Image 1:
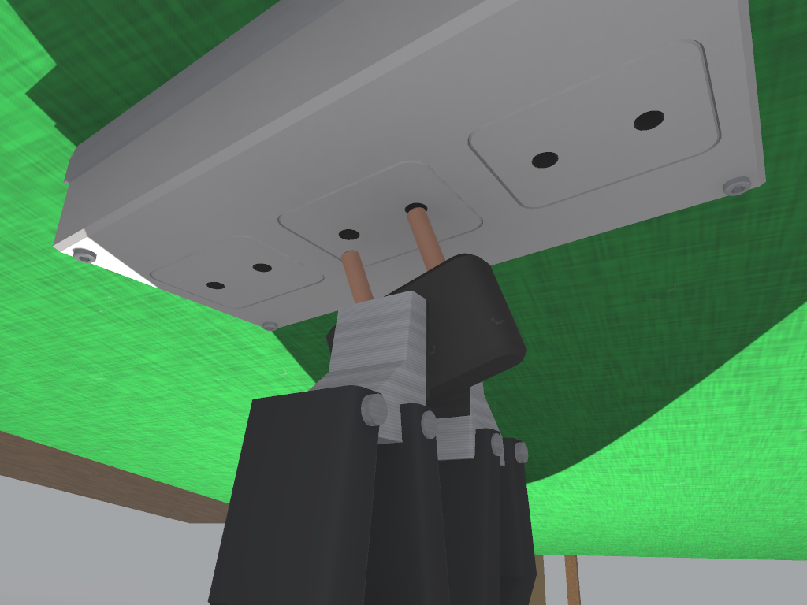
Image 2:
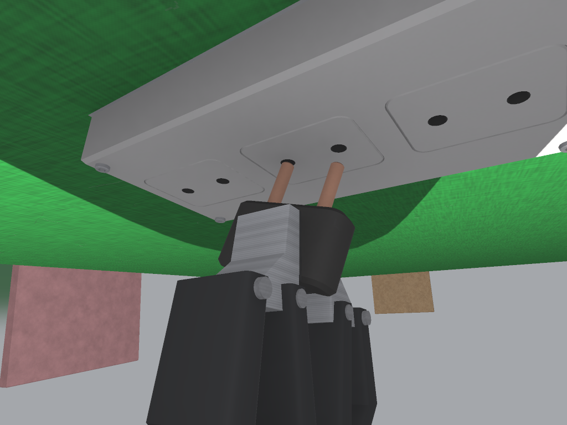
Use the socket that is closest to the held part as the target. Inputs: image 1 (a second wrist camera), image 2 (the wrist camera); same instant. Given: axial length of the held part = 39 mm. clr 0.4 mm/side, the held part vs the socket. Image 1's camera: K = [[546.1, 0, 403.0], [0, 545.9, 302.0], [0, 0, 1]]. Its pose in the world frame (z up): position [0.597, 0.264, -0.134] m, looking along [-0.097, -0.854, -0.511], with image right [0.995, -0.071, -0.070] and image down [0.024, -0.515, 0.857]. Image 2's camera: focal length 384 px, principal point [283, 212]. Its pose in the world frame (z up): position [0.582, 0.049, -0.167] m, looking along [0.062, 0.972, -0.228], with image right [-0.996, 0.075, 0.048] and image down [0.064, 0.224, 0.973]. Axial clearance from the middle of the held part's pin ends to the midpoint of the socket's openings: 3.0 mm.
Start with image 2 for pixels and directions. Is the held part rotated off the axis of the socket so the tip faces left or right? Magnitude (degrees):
right, 17 deg
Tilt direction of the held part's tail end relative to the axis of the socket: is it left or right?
left
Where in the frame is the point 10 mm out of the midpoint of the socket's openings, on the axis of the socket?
[311, 183]
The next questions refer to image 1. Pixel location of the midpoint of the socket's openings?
[381, 222]
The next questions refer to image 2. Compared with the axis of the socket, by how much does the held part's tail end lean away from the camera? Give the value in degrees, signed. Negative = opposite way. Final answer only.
+1
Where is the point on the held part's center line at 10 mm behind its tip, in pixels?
[302, 191]
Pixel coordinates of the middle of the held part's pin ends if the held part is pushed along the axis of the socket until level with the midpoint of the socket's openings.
[312, 156]
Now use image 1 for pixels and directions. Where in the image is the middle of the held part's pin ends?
[381, 233]
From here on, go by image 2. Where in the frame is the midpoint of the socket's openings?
[312, 156]
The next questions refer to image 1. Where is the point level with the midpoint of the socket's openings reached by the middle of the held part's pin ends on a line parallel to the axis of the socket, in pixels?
[381, 222]
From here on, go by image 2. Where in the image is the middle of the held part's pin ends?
[312, 164]
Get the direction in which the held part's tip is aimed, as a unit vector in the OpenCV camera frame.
[0.32, -0.89, 0.31]
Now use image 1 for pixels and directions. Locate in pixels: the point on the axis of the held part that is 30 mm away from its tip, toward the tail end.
[423, 352]
